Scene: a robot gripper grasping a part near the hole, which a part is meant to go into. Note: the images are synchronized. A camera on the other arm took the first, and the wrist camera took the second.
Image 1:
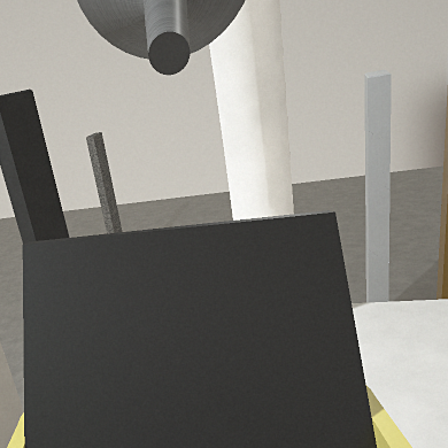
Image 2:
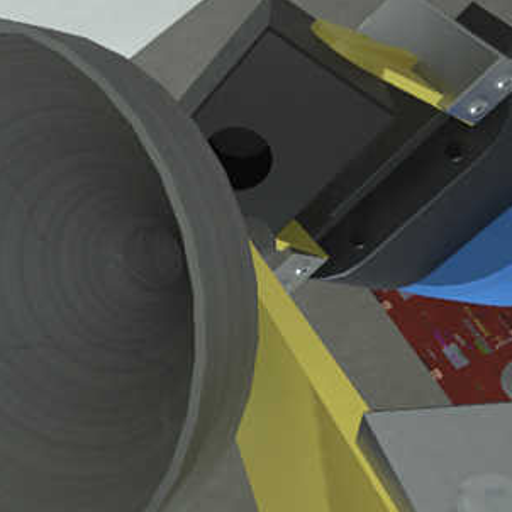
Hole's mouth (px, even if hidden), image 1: [171, 266]
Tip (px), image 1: [169, 53]
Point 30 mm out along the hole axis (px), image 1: [159, 130]
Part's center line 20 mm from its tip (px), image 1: [166, 19]
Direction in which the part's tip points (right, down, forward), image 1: [0.00, 0.74, -0.67]
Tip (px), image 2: [249, 242]
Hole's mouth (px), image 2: [235, 159]
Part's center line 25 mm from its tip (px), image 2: [179, 254]
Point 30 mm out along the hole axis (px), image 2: [227, 210]
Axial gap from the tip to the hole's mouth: 45.8 mm
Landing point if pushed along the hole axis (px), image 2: [257, 156]
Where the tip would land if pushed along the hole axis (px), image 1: [188, 258]
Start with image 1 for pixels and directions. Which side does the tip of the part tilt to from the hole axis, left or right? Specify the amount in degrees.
0.9° left
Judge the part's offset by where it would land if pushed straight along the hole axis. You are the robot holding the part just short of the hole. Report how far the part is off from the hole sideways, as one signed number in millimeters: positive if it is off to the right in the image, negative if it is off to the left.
+3.3 mm
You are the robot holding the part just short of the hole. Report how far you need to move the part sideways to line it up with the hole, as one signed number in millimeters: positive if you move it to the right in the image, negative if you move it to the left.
-3.3 mm
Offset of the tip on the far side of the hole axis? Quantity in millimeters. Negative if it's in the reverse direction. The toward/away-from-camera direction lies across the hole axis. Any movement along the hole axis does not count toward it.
-2.9
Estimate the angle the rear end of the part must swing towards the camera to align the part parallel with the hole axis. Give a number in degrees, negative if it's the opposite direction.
27.0
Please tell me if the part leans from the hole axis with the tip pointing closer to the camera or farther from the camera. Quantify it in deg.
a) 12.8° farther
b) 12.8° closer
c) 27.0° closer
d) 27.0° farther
c
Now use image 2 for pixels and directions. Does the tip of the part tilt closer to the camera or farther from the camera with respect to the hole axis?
Farther
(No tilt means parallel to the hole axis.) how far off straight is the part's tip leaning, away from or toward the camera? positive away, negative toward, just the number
+16.2°
